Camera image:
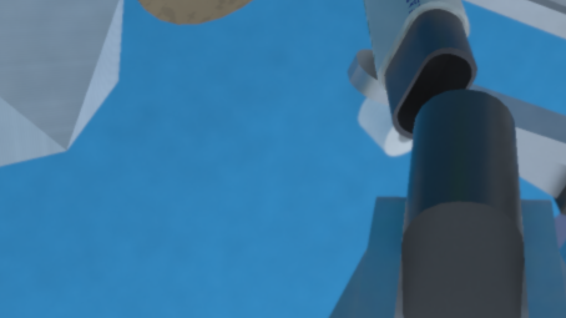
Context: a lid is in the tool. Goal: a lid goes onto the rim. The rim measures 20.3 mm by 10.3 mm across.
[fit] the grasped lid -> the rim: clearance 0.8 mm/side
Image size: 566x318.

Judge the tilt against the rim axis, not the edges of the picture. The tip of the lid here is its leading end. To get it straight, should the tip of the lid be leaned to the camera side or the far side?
Lean it 7.3° to the camera side.
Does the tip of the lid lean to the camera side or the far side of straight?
It leans to the far side, by 7.3°.
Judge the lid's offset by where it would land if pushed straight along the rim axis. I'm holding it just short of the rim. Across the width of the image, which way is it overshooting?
To the right.
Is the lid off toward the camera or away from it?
toward
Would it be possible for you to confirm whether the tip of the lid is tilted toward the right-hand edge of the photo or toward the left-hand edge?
It is tilted toward the right-hand edge.
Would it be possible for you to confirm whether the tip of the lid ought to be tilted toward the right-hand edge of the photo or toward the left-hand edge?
It ought to be tilted toward the left-hand edge.
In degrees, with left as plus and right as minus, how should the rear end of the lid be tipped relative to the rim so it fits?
-8.8°
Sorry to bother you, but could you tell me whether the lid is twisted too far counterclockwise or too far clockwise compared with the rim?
Counterclockwise
